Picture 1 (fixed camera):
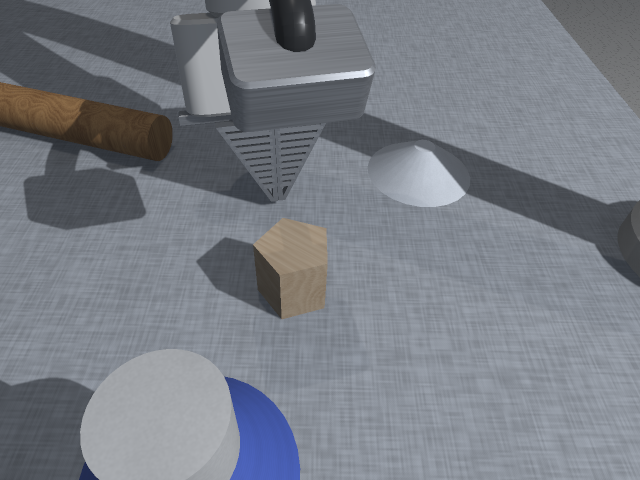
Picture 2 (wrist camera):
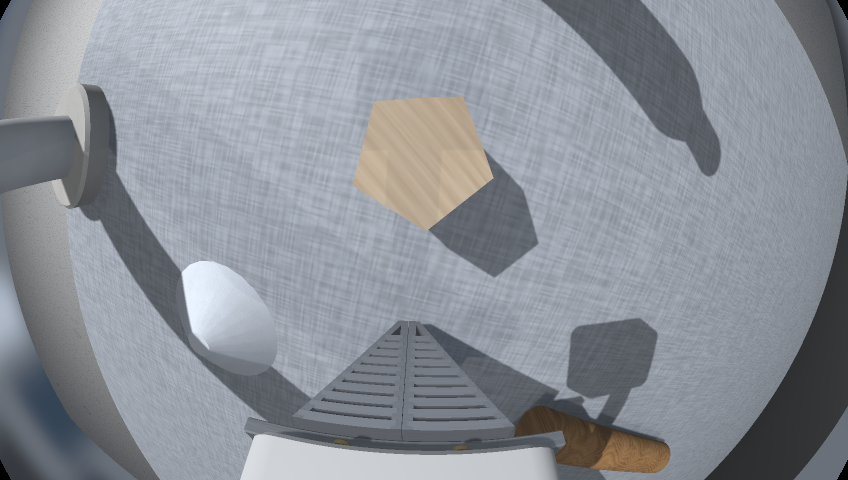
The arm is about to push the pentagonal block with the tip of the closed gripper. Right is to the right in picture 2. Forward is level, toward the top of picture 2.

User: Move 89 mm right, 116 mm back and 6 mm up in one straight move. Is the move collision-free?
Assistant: No.
